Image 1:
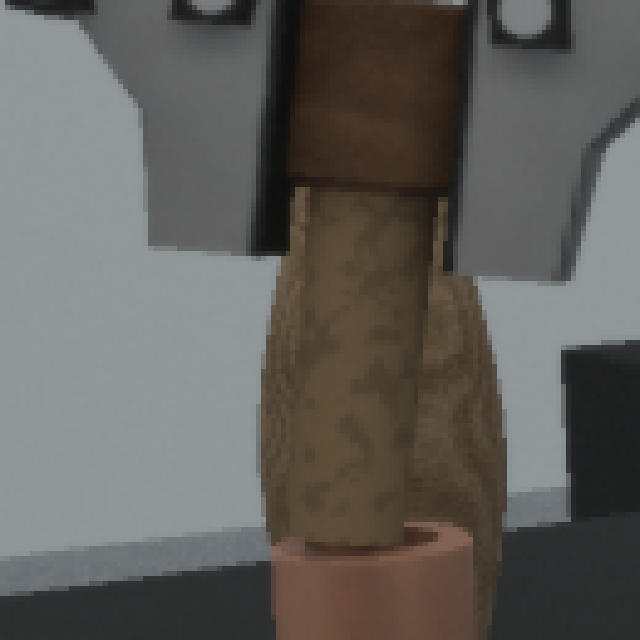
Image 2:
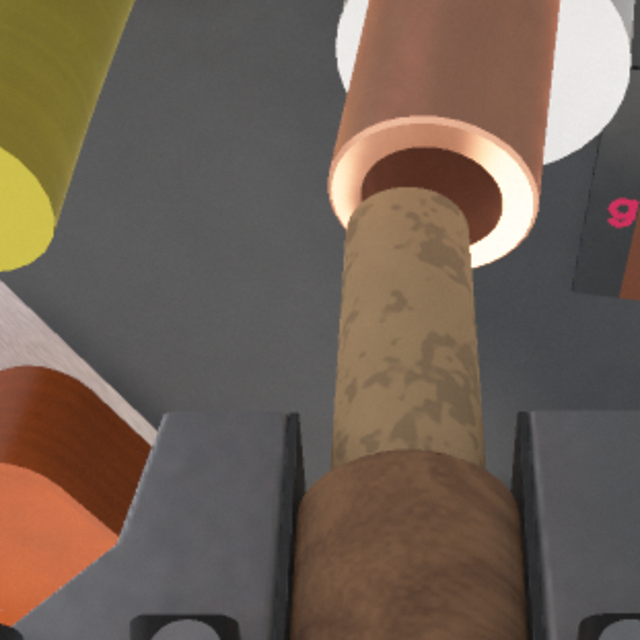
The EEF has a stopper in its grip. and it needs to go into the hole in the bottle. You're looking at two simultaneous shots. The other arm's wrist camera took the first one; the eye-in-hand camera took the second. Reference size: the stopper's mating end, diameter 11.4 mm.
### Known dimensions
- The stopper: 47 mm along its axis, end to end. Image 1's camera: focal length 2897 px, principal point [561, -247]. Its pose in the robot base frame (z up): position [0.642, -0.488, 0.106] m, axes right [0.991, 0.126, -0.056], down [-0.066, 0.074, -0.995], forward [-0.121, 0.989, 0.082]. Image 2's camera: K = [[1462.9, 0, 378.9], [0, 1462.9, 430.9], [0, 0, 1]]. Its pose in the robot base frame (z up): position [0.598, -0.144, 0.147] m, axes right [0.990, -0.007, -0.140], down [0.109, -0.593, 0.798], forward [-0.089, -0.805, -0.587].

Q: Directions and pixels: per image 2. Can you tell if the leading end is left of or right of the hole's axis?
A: Left
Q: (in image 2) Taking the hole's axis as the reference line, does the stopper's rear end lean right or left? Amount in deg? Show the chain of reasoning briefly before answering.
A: Leading end at [407, 235]
30 mm back along its center line: [408, 513]
If it were straight, that would be at [354, 529]
The difference has a component of 49.7 px right
At about 13.77 px/mm, that's 49.7 / 13.77 = 3.6 mm
Its rear end leans asin(3.6 / 30) = 7° that way, so its leading end points left
So: Right, 7°
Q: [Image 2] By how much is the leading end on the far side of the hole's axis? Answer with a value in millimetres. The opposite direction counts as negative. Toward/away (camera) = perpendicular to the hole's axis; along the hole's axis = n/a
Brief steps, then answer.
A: Image 2: leading end at [407, 235], hole at [431, 201]
Image 1: leading end at [342, 536], hole at [371, 539]
Let g be the gap along the axis, d the offset away from image 2's camera, and s the offset to the right in image 2
s ≈ -1.5 mm
In image 2 it looks 3.2 mm out along the axis: 0.71 g + 0.71 d + 0.01 s = 3.2
In image 1 it looks 0.4 mm out along the axis: 0.98 g - 0.17 d - 0.05 s = 0.4
Solving: g = 1.0 mm, d = 3.6 mm
So: 3.6
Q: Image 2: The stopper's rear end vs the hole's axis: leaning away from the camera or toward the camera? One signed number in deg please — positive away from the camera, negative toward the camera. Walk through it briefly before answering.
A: Leading end at [407, 235]
30 mm back along its center line: [408, 513]
If it were straight, that would be at [354, 529]
The difference has a component of 21.0 px toward the camera
At about 7.4 px/mm, that's 21.0 / 7.4 = 2.8 mm
Its rear end leans asin(2.8 / 30) = 5° that way, so its leading end points away from the camera
So: -5
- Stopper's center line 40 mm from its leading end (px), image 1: [384, 78]
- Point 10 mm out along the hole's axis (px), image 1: [366, 425]
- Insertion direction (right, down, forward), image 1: [0.06, 1.00, -0.08]
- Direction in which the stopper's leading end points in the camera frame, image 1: [-0.08, 0.99, -0.15]
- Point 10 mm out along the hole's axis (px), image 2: [416, 289]
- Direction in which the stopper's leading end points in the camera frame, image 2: [0.01, -0.75, 0.66]
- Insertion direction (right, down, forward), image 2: [0.14, -0.80, 0.59]
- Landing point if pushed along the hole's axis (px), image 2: [408, 227]
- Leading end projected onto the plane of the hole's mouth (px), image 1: [342, 548]
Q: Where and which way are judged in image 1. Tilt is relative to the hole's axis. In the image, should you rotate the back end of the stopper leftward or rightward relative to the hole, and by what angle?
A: Leftward, 8°
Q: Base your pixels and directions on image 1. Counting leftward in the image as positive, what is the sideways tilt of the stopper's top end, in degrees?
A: -8°
